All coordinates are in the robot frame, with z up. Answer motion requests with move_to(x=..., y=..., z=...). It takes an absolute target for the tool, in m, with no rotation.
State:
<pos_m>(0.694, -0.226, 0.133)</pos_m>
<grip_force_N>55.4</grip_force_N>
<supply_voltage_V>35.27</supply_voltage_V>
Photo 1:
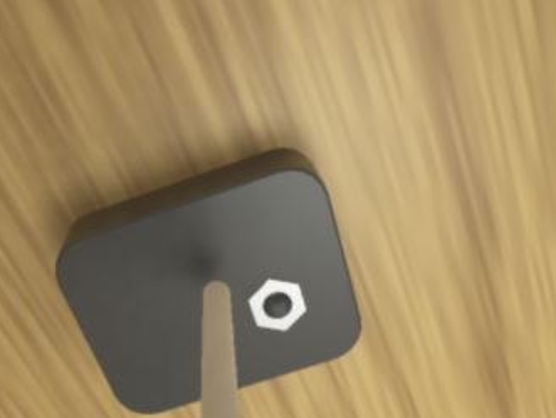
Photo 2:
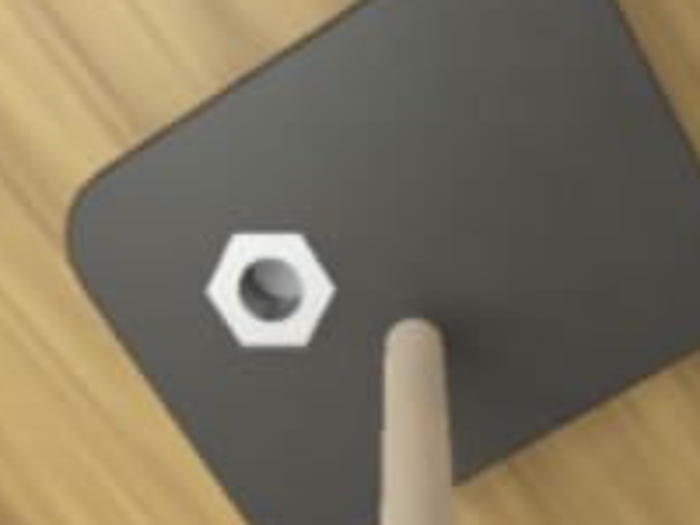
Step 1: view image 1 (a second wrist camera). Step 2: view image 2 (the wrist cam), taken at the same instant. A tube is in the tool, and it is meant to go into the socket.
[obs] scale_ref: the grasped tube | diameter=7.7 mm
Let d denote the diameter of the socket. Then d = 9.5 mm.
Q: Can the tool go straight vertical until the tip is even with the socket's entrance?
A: move_to(x=0.694, y=-0.226, z=0.121)
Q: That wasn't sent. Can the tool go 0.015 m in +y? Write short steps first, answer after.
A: Now at (0.694, -0.226, 0.133)
Move by (0.000, 0.015, 0.000)
x: 0.694 + 0.000 = 0.694
y: -0.226 + 0.015 = -0.211
z: 0.133 + 0.000 = 0.133
=> move_to(x=0.694, y=-0.211, z=0.133)
